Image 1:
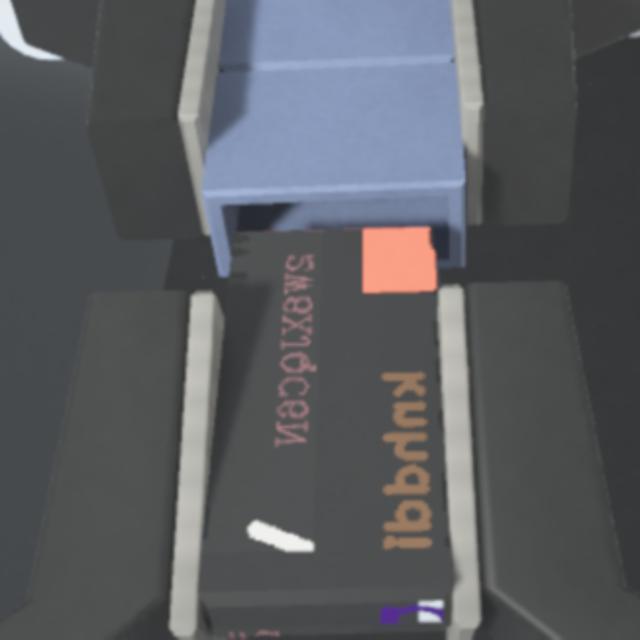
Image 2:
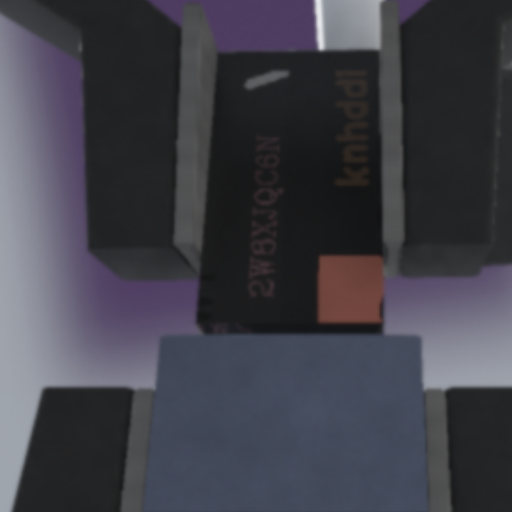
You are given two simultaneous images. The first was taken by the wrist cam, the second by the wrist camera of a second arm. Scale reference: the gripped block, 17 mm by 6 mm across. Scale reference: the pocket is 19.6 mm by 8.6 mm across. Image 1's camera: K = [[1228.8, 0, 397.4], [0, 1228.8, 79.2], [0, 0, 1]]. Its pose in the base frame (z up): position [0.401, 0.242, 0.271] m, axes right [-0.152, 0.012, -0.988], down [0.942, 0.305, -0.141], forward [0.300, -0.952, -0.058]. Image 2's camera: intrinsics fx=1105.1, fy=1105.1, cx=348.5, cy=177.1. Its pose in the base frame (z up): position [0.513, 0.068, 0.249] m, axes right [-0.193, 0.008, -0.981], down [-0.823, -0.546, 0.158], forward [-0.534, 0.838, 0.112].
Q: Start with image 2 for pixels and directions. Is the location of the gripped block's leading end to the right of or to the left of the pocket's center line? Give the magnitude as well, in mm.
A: 0 mm

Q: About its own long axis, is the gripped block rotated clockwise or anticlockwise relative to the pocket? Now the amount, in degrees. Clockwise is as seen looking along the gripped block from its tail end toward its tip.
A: clockwise, 1 degree

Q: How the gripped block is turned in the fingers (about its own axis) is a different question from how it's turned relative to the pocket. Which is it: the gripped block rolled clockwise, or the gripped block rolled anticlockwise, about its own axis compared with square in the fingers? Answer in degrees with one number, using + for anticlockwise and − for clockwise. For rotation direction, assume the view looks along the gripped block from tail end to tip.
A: 0

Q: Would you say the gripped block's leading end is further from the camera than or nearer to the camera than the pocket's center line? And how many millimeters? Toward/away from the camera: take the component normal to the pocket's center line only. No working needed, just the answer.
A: 0 mm

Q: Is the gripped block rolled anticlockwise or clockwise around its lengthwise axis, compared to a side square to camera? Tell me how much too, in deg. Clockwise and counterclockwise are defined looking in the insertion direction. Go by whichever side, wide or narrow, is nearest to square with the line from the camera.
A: clockwise, 5 degrees

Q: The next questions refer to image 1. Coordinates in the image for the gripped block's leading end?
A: (334, 246)

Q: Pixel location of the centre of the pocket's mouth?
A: (337, 233)

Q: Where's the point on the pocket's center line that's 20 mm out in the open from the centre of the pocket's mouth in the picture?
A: (334, 434)

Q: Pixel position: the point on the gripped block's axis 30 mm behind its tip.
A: (327, 582)

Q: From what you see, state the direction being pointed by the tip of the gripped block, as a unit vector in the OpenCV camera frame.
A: [-0.02, -0.67, 0.74]

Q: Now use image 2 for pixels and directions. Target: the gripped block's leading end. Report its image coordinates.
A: (291, 343)

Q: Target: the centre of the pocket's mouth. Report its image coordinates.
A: (293, 359)

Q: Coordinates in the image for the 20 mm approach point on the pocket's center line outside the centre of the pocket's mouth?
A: (299, 173)

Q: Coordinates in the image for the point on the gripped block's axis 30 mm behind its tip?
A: (299, 82)

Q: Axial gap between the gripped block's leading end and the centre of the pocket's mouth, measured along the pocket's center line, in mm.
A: 2 mm

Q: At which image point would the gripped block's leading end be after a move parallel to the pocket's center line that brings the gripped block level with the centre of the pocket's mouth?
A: (291, 359)

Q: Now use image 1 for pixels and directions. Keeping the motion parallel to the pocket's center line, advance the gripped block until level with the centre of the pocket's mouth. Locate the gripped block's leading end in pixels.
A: (335, 232)

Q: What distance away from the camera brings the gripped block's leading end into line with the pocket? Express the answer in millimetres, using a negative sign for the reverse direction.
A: 0

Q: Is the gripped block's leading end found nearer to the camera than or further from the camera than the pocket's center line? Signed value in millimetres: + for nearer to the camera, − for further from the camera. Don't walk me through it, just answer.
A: 0

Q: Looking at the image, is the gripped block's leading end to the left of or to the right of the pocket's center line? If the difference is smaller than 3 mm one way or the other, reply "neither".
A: neither

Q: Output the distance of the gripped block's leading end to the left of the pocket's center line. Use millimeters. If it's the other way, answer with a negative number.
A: 0
